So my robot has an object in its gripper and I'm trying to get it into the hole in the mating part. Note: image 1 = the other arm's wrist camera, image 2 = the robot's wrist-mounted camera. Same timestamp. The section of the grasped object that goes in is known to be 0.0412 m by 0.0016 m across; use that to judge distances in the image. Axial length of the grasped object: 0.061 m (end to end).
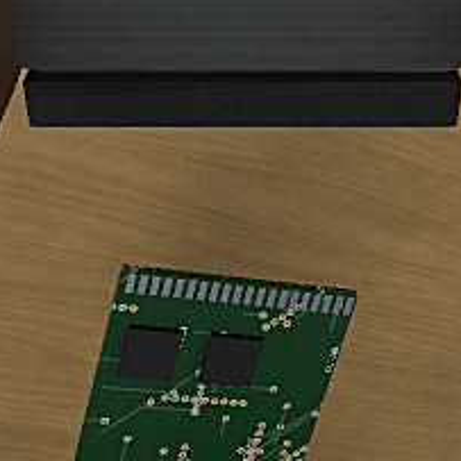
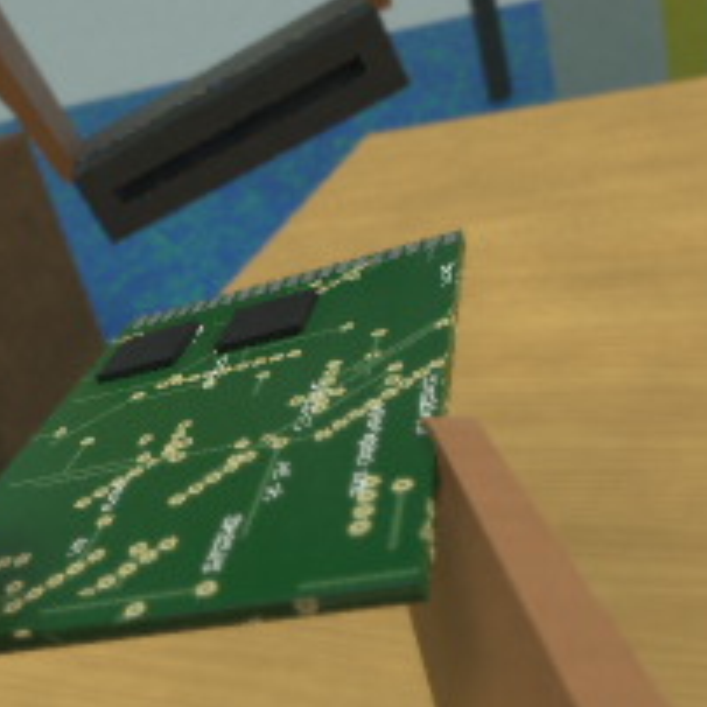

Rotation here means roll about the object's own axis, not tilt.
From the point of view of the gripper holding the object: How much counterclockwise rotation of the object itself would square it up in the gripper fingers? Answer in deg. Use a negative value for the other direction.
-22
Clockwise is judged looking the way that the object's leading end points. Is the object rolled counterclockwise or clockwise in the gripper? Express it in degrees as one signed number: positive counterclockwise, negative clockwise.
22
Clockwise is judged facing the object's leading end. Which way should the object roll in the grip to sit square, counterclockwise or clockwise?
counterclockwise
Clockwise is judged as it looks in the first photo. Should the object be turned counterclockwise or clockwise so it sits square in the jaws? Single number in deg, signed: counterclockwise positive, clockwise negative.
22
